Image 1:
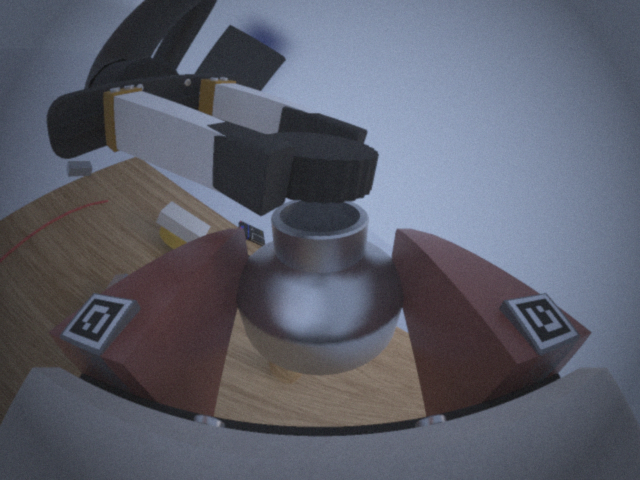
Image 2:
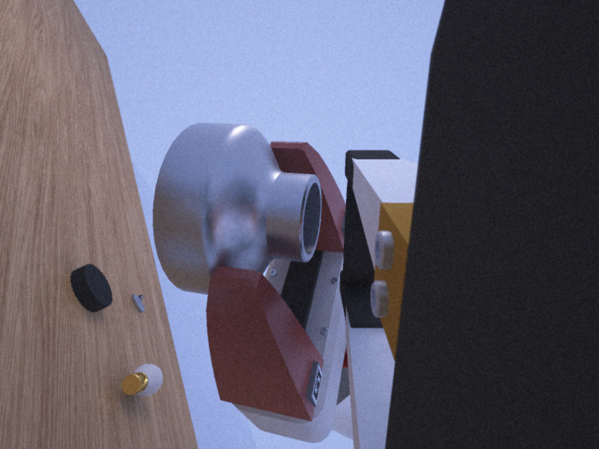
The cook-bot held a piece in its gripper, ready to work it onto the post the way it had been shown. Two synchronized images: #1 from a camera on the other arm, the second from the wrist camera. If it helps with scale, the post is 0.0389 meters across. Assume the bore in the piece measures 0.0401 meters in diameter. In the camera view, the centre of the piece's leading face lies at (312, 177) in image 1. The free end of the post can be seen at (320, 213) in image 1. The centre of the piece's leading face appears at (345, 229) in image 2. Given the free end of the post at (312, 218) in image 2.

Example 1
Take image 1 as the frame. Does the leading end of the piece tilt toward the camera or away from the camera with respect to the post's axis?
Away

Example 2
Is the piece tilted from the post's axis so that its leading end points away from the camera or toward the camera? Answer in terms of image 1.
Away

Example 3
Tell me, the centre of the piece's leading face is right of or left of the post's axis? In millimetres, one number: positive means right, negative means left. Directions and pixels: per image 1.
-3

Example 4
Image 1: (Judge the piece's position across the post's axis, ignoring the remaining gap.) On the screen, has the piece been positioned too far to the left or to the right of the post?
It has been positioned too far to the left.

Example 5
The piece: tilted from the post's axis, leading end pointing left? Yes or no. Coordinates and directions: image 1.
Yes

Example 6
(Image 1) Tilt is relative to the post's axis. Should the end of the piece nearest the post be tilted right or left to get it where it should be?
right

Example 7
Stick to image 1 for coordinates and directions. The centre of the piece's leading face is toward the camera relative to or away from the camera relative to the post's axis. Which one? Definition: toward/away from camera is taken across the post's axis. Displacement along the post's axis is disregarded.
Toward
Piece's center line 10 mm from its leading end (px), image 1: (315, 151)
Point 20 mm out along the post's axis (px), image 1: (320, 163)
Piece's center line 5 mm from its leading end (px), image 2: (357, 229)
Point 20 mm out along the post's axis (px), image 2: (358, 223)
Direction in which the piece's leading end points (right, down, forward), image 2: [-0.99, -0.05, 0.14]
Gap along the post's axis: 15 mm
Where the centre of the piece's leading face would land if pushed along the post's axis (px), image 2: (311, 225)
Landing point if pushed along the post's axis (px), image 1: (312, 214)
